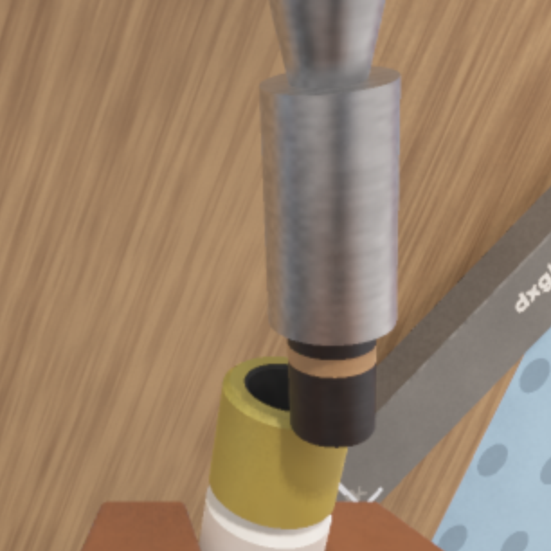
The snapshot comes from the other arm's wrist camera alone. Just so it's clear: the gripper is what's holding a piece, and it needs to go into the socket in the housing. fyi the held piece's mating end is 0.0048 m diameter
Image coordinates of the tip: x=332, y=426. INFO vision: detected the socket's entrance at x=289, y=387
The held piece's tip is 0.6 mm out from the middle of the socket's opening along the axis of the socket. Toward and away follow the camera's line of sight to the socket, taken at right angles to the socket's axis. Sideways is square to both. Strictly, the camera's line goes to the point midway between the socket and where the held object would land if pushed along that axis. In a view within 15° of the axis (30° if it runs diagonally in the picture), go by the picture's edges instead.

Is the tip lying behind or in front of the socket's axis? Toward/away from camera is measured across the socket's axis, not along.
In front
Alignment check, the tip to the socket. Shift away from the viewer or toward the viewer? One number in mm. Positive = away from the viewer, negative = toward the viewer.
4.3
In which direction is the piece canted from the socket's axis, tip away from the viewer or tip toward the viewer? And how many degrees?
1 degree toward
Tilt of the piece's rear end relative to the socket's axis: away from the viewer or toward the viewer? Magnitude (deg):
1 degree away
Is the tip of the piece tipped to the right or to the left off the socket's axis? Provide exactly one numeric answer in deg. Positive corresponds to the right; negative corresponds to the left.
10
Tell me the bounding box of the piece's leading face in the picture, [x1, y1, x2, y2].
[290, 406, 375, 449]
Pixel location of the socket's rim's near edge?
x=284, y=408
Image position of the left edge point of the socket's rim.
x=248, y=378
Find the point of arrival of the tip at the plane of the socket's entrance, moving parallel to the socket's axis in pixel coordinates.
x=330, y=434
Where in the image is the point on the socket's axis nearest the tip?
x=291, y=379
